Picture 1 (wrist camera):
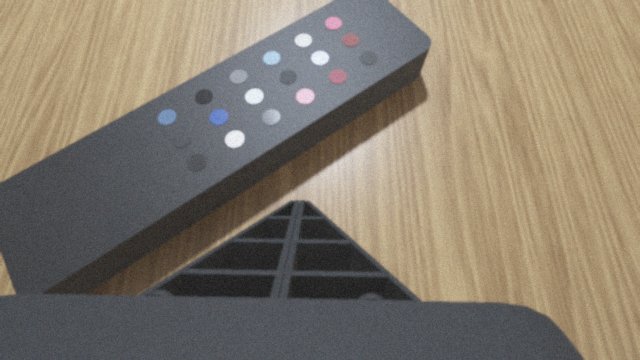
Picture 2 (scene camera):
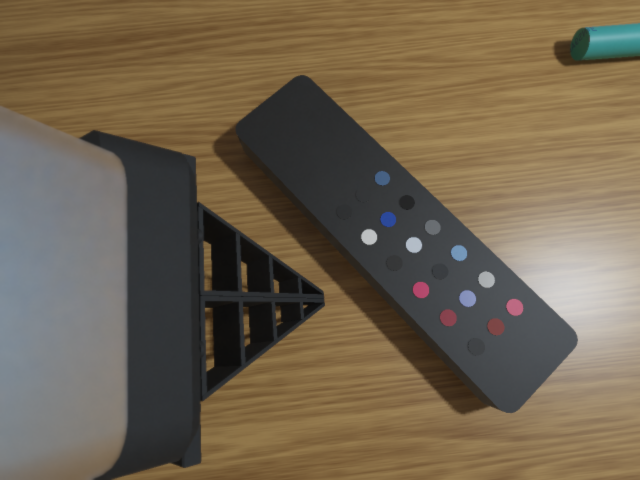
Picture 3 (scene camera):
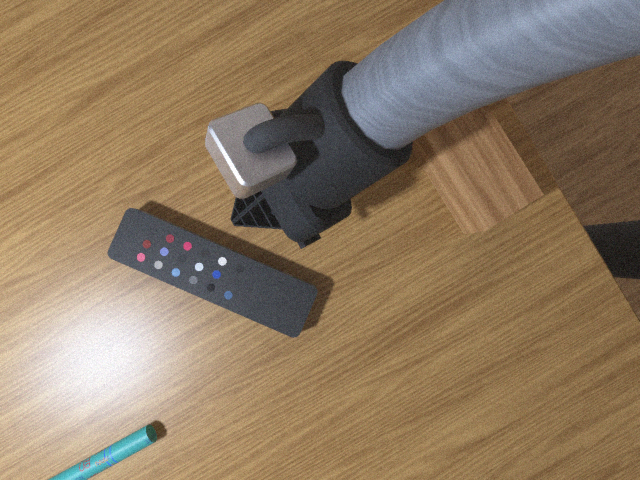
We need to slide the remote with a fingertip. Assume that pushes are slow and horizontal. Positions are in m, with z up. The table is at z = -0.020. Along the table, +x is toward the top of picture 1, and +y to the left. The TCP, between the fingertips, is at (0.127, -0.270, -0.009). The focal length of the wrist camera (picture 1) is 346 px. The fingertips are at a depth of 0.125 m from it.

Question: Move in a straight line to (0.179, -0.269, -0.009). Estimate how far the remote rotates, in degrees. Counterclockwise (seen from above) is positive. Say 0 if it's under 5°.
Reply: 14
